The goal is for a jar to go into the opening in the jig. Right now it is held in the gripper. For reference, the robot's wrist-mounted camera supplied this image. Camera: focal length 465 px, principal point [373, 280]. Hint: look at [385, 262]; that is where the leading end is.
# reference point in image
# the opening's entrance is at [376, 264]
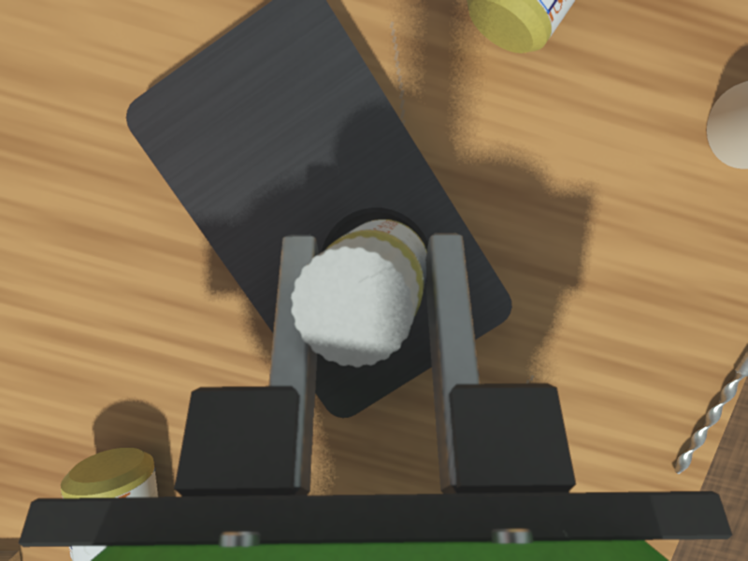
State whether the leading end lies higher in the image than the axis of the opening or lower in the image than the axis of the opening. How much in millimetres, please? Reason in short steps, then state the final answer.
Leading end at [385, 262], opening at [376, 264]
Gap along the axis ≈ 3.0 mm
Pushed straight in, it lands at [384, 261]
Its miss has a component of 2.8 px toward the top of the picture
Scale that way ≈ 4.09 px/mm
Offset = 2.8 / 4.09 = 0.7 mm
=> Higher, 0.7 mm
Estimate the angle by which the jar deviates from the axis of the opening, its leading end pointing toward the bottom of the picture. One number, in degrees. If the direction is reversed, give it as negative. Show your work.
Leading end at [385, 262]
30 mm back along its center line: [360, 295]
If it were straight, that would be at [389, 281]
The difference has a component of 14.7 px toward the bottom of the picture
At about 5.67 px/mm, that's 14.7 / 5.67 = 2.6 mm
Its rear end leans asin(2.6 / 30) = 5° that way, so its leading end points toward the top of the picture
=> -5
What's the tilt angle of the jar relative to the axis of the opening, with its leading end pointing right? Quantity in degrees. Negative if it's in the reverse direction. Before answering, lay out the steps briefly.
Leading end at [385, 262]
30 mm back along its center line: [360, 295]
If it were straight, that would be at [389, 281]
The difference has a component of 28.7 px left
At about 5.75 px/mm, that's 28.7 / 5.75 = 5.0 mm
Its rear end leans asin(5.0 / 30) = 10° that way, so its leading end points right
=> 10
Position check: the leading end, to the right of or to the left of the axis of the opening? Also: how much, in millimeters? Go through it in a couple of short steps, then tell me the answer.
Leading end at [385, 262], opening at [376, 264]
Gap along the axis ≈ 3.0 mm
Pushed straight in, it lands at [384, 261]
Its miss has a component of 8.5 px right
Scale that way ≈ 4.11 px/mm
Offset = 8.5 / 4.11 = 2.1 mm
=> Right, 2.1 mm
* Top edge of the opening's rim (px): [376, 212]
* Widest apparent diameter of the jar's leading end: 71 px
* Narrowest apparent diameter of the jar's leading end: 68 px
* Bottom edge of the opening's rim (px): [376, 314]
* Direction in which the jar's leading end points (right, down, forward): [0.16, -0.23, 0.96]
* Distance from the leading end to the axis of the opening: 2.2 mm
